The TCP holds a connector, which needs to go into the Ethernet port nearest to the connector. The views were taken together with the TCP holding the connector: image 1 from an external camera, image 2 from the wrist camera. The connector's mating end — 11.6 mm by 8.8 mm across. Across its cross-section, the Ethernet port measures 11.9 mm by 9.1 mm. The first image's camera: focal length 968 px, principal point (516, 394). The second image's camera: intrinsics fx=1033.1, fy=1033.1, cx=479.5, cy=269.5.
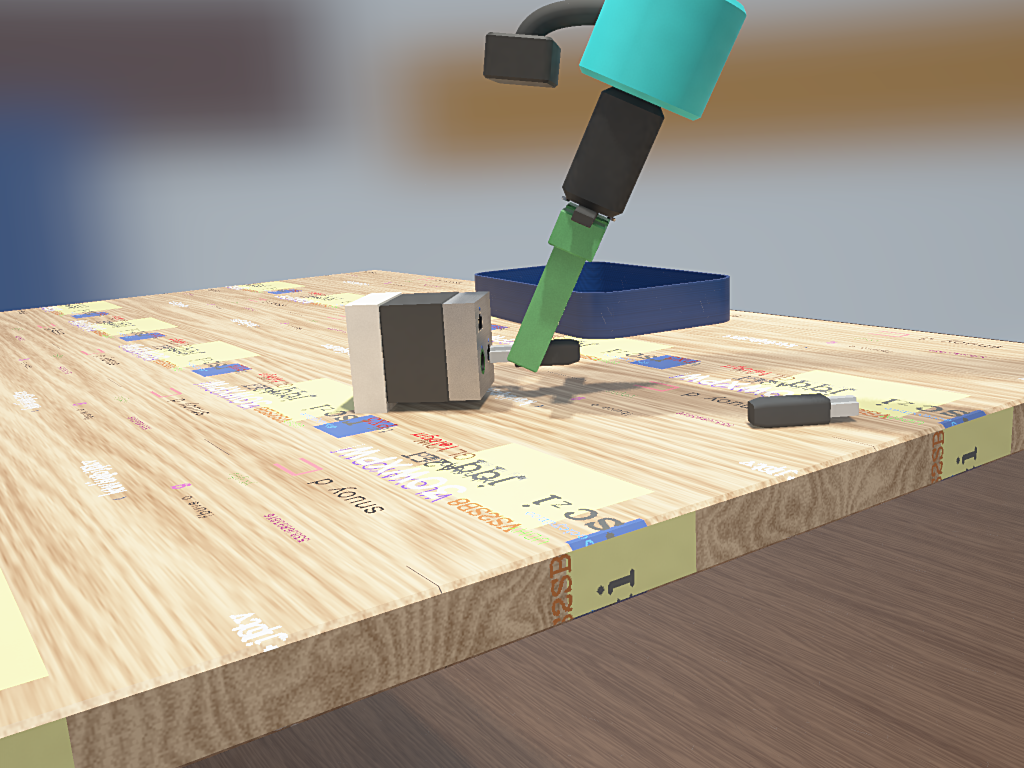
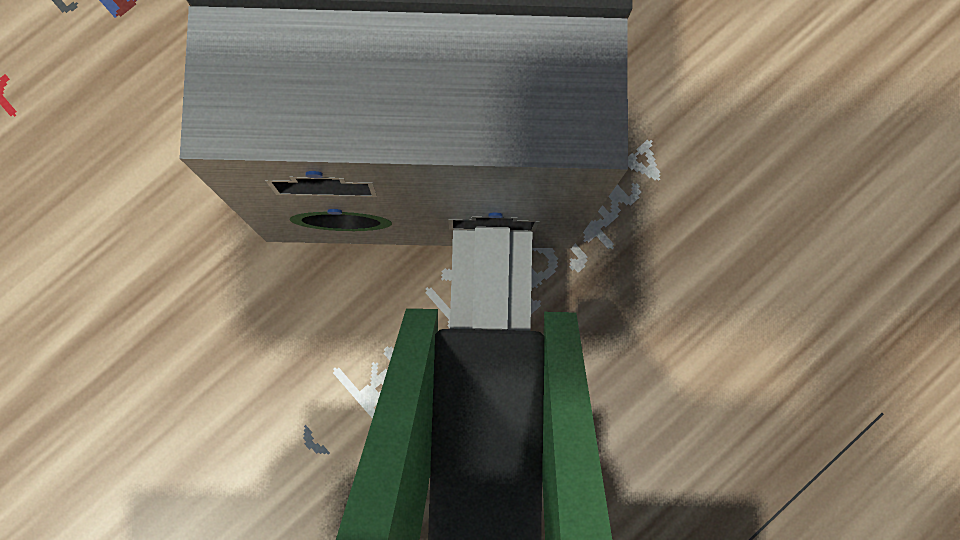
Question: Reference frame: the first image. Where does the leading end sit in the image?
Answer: (491, 355)
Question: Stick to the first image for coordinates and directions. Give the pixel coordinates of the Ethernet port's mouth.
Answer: (489, 354)
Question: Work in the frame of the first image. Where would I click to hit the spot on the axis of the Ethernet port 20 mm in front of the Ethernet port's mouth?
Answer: (521, 353)
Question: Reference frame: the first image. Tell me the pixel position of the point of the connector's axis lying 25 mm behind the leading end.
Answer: (532, 353)
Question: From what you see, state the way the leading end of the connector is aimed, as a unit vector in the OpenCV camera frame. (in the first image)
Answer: [-0.99, 0.04, 0.16]
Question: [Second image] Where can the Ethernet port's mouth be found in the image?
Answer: (492, 225)
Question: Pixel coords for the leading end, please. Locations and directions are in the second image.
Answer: (492, 234)
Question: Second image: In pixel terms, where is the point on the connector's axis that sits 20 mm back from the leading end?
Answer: (489, 368)
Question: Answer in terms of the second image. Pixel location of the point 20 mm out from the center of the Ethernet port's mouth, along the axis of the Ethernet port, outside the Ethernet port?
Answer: (490, 359)
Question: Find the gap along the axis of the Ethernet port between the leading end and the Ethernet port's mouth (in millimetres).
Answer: 1
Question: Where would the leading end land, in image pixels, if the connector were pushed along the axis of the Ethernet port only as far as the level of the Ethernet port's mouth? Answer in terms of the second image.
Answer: (493, 226)
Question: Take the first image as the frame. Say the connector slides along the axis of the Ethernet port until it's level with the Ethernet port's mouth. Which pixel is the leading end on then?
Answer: (489, 355)
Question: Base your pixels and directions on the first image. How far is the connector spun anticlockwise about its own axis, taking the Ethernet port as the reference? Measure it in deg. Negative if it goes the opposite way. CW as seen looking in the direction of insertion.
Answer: 3
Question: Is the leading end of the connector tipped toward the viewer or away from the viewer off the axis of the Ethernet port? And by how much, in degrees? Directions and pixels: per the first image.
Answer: 1° away
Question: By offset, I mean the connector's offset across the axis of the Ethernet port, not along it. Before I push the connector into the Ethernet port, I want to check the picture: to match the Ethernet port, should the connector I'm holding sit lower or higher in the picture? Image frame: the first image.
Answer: higher
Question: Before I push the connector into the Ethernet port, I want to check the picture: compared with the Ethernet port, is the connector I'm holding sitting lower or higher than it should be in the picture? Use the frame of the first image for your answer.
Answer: lower
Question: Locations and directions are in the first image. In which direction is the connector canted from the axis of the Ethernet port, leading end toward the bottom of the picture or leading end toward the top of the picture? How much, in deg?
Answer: 1° down
